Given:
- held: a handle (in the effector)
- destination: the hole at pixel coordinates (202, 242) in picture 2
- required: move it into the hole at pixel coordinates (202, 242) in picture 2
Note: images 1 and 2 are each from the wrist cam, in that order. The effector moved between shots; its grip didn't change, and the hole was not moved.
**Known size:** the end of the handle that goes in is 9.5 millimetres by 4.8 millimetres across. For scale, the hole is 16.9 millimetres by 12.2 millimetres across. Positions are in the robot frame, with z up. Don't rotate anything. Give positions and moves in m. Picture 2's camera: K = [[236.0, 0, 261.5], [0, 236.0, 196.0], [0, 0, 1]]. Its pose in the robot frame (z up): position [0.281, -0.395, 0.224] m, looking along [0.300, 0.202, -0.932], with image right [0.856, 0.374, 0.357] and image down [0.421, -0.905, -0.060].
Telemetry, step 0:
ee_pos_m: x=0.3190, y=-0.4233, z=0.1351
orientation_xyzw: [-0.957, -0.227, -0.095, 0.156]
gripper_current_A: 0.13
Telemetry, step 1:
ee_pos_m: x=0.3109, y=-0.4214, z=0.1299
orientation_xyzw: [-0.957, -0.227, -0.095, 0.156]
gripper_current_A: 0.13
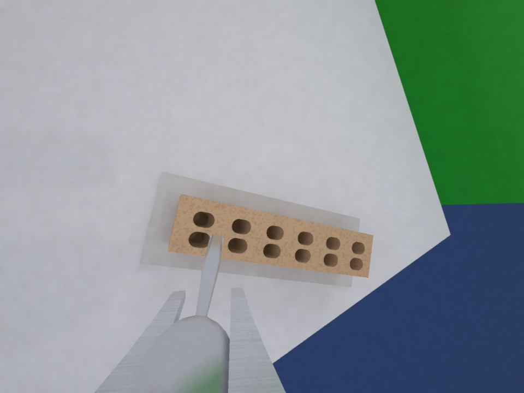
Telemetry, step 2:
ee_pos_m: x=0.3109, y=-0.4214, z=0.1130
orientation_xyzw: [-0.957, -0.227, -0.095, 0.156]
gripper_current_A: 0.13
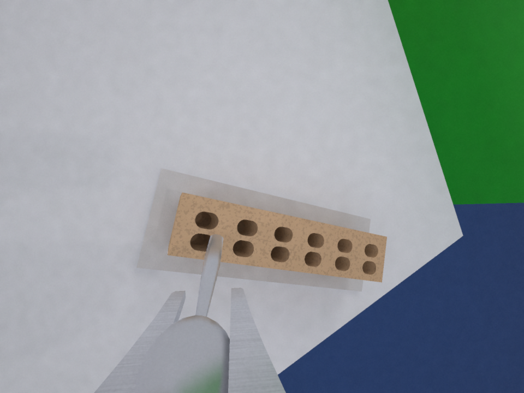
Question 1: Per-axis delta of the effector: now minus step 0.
x=-0.0081, y=0.0019, z=-0.0221
